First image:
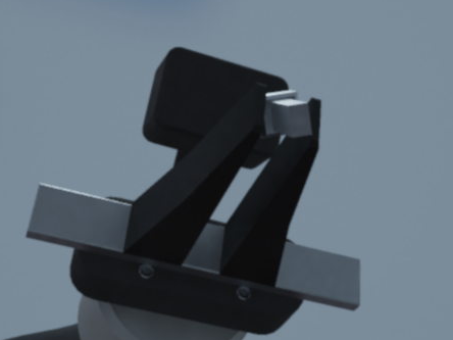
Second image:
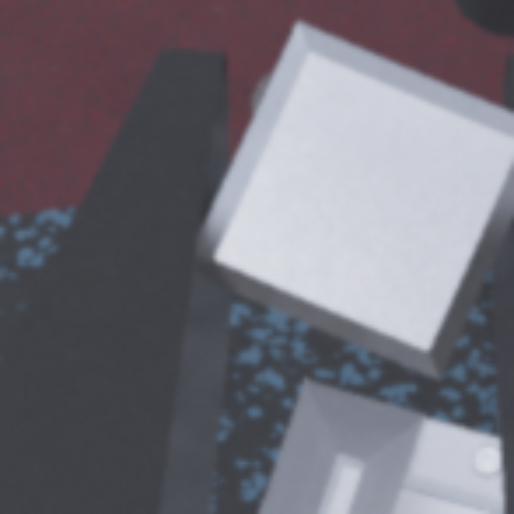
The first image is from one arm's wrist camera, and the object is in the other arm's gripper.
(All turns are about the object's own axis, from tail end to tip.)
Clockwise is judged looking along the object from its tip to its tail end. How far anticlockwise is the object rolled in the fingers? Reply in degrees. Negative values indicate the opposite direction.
+23
